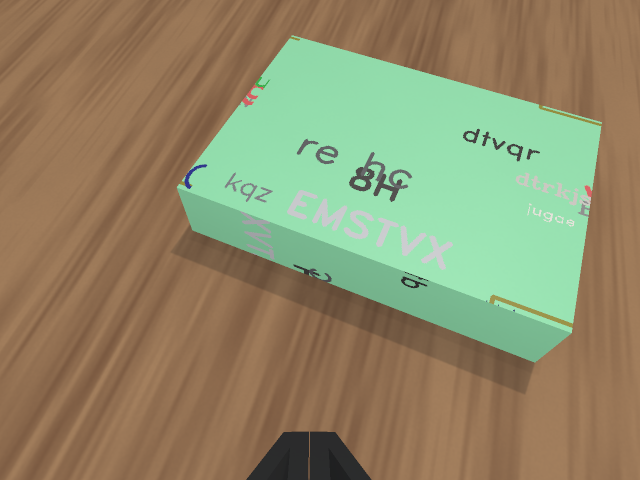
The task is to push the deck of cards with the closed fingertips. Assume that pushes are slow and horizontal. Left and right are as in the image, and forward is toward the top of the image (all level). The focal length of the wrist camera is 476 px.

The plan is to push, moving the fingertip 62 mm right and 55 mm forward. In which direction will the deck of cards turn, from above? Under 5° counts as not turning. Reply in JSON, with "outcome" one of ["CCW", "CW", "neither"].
{"outcome": "CCW"}
